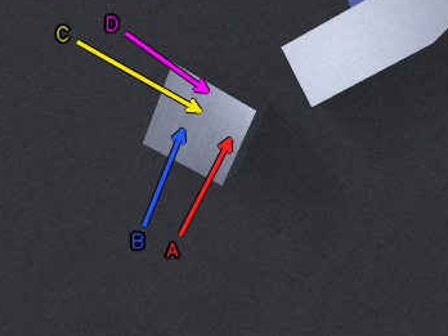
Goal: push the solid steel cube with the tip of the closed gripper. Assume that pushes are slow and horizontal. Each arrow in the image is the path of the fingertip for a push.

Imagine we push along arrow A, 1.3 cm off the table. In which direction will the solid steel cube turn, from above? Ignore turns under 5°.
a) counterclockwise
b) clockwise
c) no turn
a
